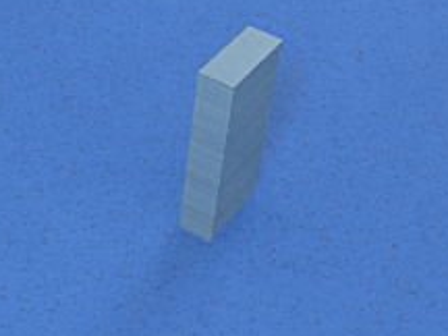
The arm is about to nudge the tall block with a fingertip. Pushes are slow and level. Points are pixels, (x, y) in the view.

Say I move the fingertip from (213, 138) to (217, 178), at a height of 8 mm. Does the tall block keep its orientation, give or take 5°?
No.
